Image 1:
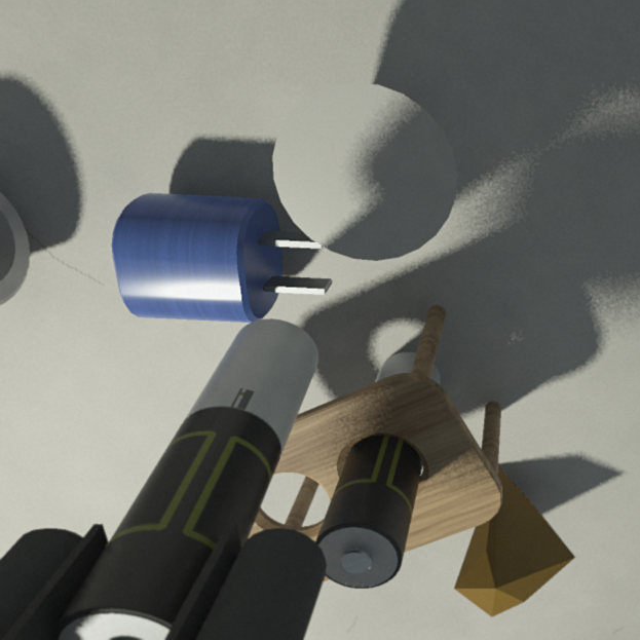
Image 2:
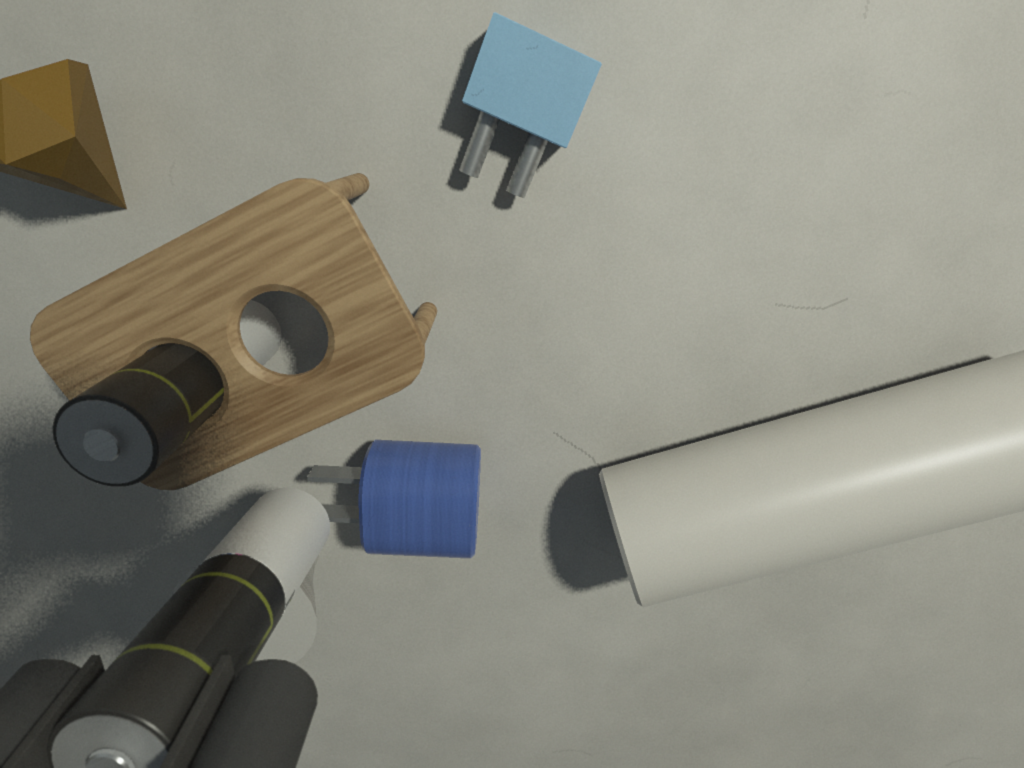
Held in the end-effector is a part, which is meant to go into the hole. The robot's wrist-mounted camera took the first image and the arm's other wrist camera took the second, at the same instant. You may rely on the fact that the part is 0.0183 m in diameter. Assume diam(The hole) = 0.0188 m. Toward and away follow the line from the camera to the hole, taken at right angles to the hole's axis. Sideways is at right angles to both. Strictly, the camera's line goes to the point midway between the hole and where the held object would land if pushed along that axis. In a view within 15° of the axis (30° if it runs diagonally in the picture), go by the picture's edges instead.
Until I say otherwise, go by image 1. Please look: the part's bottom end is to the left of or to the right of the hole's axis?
left
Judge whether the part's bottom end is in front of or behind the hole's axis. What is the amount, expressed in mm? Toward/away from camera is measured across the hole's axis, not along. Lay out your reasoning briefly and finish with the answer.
Image 1: tip at (276, 352), hole at (290, 506)
Image 2: tip at (291, 522), hole at (280, 336)
Let g be the gap along the axis, d the offset away from image 1's camera, and s the offset to the right in image 1
s ≈ -19.4 mm
In image 1 it looks -27.8 mm out along the axis: 0.73 g + 0.68 d + 0.05 s = -27.8
In image 2 it looks 28.7 mm out along the axis: 0.45 g - 0.84 d + 0.3 s = 28.7
Solving: g = 1.0 mm, d = -40.5 mm
Final answer: 40.5 mm in front
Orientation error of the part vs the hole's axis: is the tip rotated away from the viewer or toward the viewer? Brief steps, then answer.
If it were straight, the part would be seen about 37° from end-on
It's seen about 41° from end-on
Its tail end leans 41 - 37 = 4° away from the viewer, so its tip points toward the viewer
Final answer: toward
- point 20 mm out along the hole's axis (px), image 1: (260, 574)
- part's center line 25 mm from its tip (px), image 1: (235, 433)
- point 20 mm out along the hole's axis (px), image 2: (242, 371)
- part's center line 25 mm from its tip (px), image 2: (244, 587)
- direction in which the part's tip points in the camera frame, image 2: [0.03, -0.29, 0.96]
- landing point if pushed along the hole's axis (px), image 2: (292, 520)
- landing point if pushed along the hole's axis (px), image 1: (278, 349)
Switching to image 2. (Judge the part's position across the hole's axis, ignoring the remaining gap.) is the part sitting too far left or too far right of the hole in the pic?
too far right
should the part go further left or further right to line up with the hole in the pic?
further left
